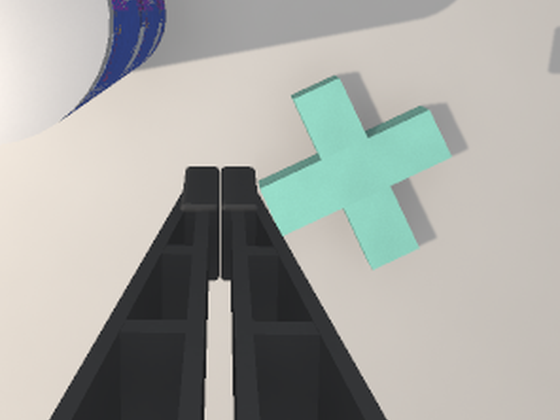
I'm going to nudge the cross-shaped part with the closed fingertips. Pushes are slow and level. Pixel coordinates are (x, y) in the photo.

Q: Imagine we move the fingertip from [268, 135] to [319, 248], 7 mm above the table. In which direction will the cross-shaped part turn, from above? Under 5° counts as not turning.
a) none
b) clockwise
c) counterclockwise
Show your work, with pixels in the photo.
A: In the photo, it goes mostly down.
The center of mass is at [352, 169].
The push's line passes left of the center of mass.
Pushing down, left of the center of mass, turns it counterclockwise.
Answer: c
